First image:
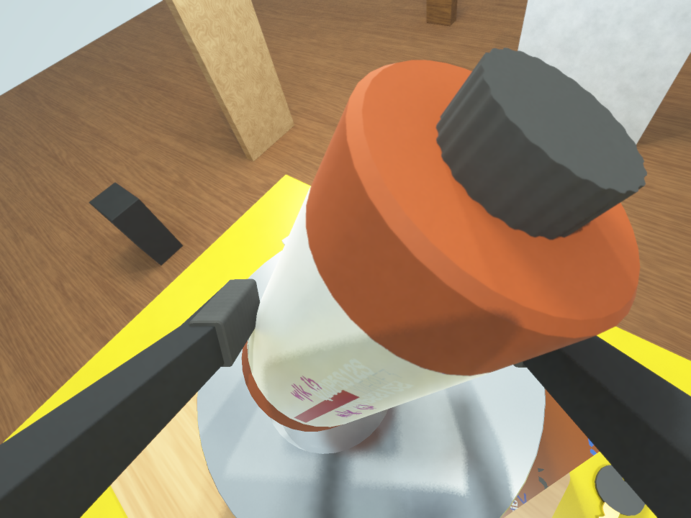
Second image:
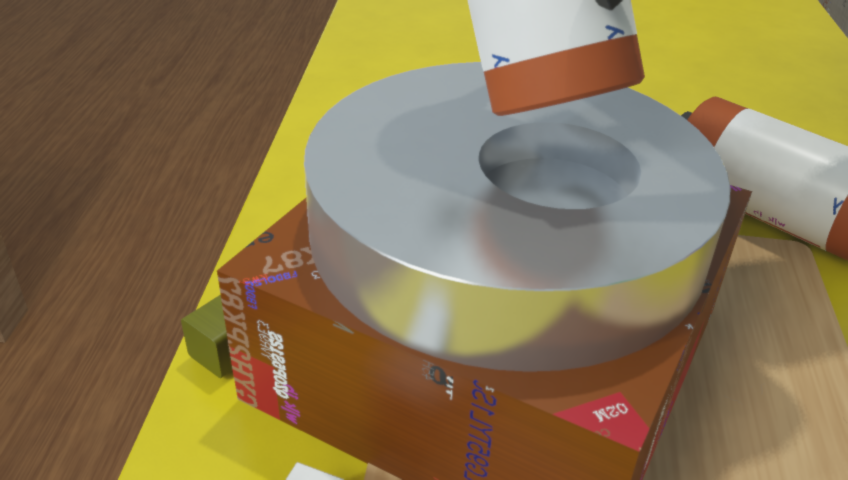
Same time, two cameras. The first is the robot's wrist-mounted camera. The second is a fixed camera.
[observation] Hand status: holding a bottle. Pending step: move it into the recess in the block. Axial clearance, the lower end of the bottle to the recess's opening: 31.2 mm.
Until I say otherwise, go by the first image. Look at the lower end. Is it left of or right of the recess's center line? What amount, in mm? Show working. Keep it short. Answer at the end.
Lower end at (310, 357), recess at (327, 378)
Gap along the axis ≈ 31.2 mm
Pushed straight in, it lands at (326, 376)
Its miss has a component of 1.6 px left
Scale that way ≈ 1.83 px/mm
Offset = 1.6 / 1.83 = 0.9 mm
=> Left, 0.9 mm

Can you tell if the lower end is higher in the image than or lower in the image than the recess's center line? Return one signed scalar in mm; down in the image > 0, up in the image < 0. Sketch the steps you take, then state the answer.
Lower end at (310, 357), recess at (327, 378)
Gap along the axis ≈ 31.2 mm
Pushed straight in, it lands at (326, 376)
Its miss has a component of 2.3 px up in the image
Scale that way ≈ 1.9 px/mm
Offset = 2.3 / 1.9 = 1.2 mm
=> -1.2

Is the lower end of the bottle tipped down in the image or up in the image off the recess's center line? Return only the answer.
Up
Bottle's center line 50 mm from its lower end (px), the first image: (351, 319)
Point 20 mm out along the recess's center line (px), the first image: (318, 367)
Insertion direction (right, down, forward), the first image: [0.18, 0.55, 0.81]
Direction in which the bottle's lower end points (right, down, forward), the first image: [-0.36, 0.49, 0.79]
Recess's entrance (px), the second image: (559, 162)
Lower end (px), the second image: (568, 99)
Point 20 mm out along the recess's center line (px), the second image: (565, 122)
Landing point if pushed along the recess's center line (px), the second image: (558, 164)

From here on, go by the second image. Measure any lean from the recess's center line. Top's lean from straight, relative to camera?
25° away from the camera.

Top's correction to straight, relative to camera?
25° toward the camera.
